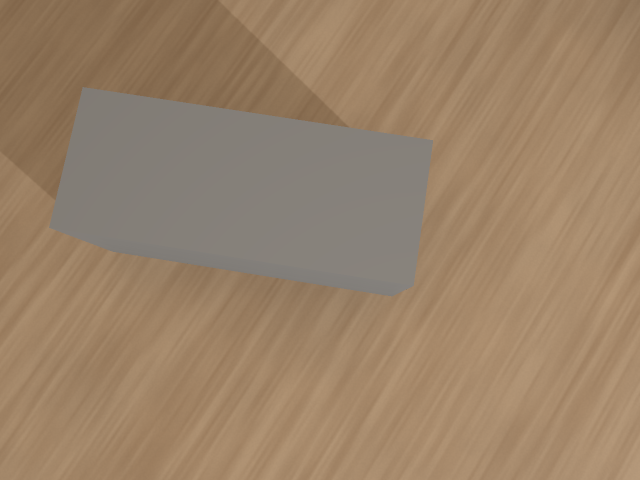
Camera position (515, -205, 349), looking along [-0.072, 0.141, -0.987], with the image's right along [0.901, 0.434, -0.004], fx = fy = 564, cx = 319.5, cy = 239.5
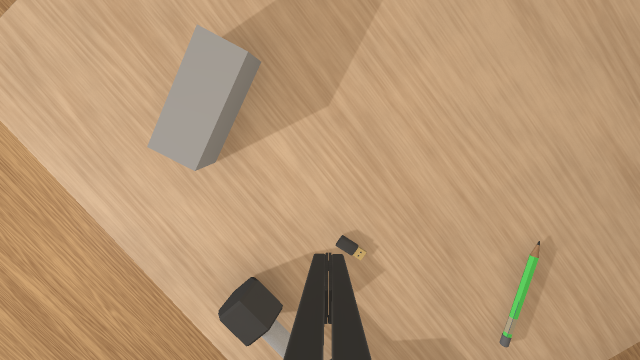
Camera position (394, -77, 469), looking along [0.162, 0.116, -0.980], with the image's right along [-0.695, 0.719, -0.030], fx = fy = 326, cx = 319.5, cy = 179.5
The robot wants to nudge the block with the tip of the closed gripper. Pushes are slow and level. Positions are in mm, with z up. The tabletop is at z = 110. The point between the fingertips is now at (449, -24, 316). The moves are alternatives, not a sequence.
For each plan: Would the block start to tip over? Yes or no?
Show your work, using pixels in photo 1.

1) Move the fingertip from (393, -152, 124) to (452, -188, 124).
Center of mass: (253, 202)
Path: (116, 90) to (199, 224)
The push is 14 mm up, and the edge of the base is 29 mm past the center of mass.
Tipping takes table friction over about 2.1, and most tables have less.
Answer: No

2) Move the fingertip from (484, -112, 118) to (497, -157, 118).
Center of mass: (253, 202)
Path: (349, 101) to (332, 205)
The push is 8 mm up, and the edge of the base is 29 mm past the center of mass.
Tipping takes table friction over about 3.6, and most tables have less.
Answer: No

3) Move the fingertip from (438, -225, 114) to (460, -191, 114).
Center of mass: (253, 202)
Path: (134, 292) to (218, 241)
The push is 4 mm up, and the edge of the base is 29 mm past the center of mass.
Tipping takes table friction over about 7.2, and most tables have less.
Answer: No
